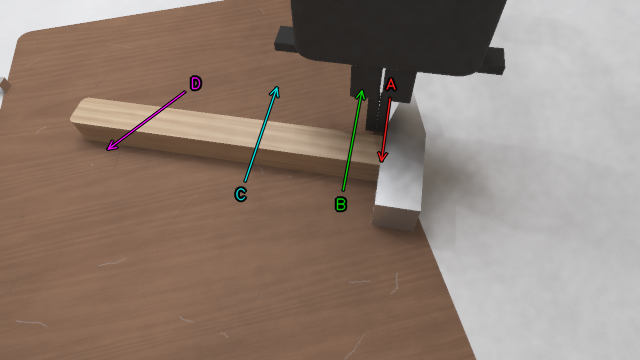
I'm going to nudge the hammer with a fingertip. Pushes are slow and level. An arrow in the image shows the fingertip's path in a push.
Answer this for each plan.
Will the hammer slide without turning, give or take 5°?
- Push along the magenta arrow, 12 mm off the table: No.
